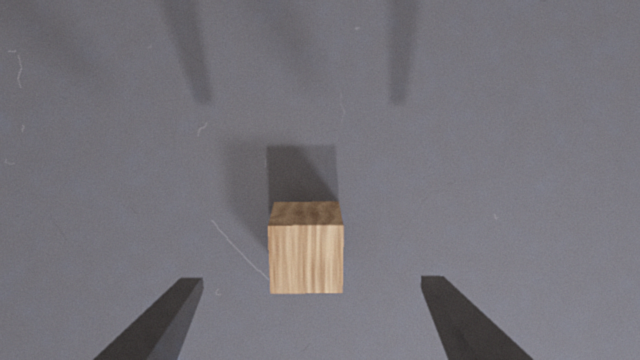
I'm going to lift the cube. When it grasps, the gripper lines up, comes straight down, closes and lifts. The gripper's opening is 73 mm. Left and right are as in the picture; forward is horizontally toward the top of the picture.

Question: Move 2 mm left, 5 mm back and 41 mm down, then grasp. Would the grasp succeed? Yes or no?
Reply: Yes
